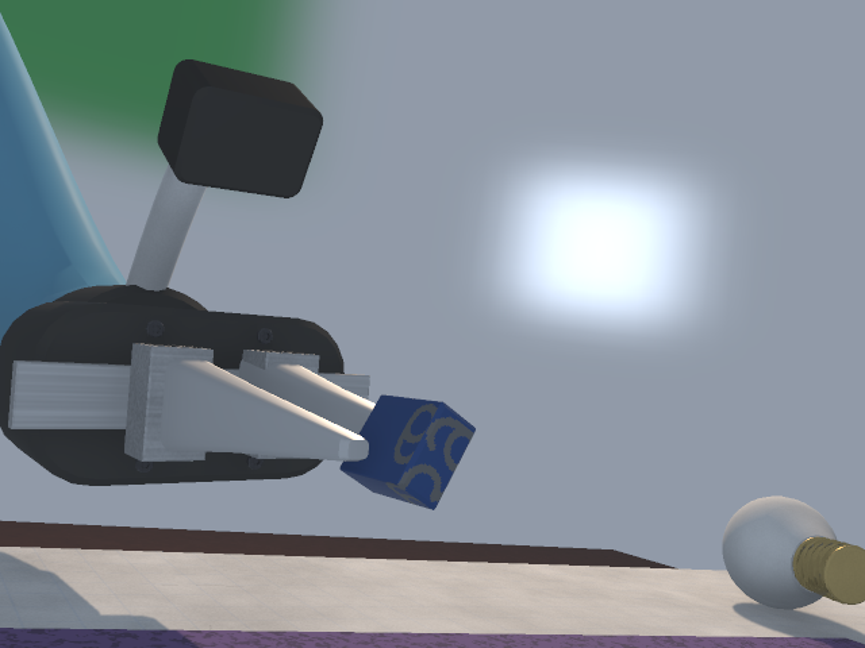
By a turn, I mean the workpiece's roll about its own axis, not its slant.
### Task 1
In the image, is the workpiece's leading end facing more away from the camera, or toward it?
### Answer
Toward

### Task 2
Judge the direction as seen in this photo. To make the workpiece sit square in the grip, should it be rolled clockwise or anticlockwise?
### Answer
Anticlockwise

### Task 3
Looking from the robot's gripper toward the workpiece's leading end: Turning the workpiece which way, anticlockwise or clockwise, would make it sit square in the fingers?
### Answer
Clockwise

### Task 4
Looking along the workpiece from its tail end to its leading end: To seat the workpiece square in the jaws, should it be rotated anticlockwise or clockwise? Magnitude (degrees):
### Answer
Clockwise, 31°
